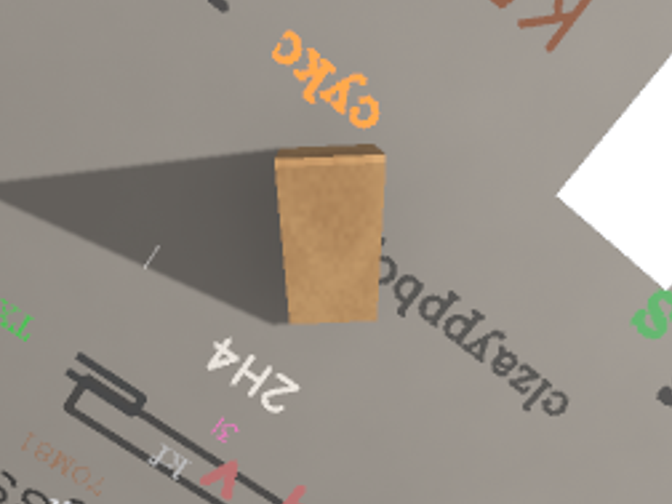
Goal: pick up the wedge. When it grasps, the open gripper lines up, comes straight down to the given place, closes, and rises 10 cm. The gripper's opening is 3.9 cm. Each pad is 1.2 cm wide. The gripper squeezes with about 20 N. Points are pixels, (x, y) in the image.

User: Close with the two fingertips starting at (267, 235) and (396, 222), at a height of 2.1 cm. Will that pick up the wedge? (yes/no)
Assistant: yes
